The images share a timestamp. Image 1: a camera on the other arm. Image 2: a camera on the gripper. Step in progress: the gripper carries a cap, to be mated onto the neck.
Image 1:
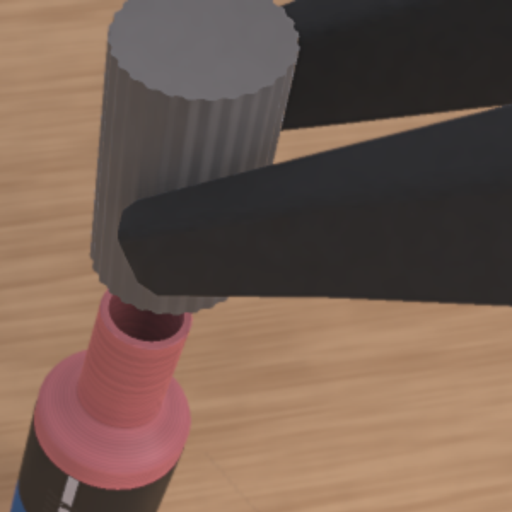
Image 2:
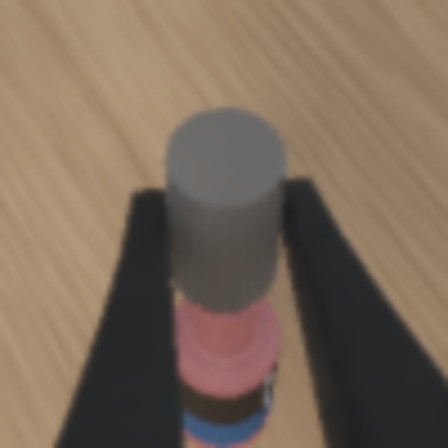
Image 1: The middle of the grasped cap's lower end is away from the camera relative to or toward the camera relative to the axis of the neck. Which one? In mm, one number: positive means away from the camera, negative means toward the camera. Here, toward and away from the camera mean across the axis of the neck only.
-0.6

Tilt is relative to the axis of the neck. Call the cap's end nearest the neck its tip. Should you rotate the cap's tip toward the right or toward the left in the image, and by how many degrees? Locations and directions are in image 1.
Toward the left, 7°

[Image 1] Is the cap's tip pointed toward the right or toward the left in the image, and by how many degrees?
Toward the right, 7°
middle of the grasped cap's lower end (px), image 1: [169, 254]
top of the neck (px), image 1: [146, 311]
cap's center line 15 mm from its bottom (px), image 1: [186, 142]
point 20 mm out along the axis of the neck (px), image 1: [189, 179]
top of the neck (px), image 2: [226, 288]
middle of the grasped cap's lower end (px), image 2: [223, 263]
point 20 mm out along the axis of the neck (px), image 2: [229, 230]
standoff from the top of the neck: 10.0 mm
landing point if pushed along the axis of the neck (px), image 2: [222, 290]
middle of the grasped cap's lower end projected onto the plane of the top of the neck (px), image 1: [148, 316]

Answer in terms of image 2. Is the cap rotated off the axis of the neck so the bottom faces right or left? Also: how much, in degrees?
1° right
